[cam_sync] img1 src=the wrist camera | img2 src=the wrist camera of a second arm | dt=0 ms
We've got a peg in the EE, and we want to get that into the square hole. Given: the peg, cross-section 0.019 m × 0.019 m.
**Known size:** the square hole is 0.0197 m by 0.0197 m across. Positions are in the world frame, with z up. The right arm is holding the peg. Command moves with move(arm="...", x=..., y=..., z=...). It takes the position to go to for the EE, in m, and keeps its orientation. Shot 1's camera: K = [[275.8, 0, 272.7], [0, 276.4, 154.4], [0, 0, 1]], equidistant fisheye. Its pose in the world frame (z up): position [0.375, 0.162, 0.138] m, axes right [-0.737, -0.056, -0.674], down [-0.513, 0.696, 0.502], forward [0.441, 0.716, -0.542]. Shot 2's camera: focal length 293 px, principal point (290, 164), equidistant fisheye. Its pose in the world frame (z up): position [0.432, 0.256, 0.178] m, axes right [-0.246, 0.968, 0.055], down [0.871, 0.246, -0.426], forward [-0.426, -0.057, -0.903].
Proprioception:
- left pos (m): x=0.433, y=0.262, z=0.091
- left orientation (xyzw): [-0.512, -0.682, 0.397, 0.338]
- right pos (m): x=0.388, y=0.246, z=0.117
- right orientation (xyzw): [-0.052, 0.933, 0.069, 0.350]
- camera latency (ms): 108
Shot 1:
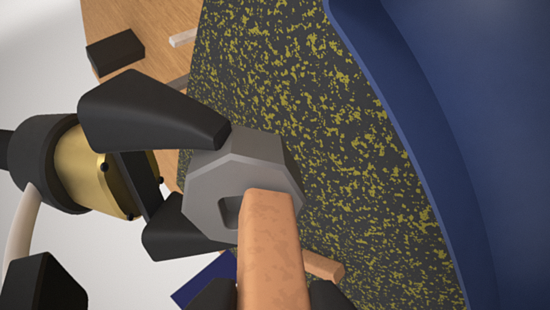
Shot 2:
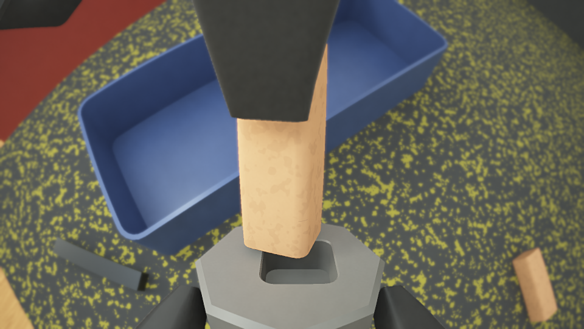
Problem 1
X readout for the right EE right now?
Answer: 0.388
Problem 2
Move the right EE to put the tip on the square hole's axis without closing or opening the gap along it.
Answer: move(arm="right", x=0.393, y=0.251, z=0.124)
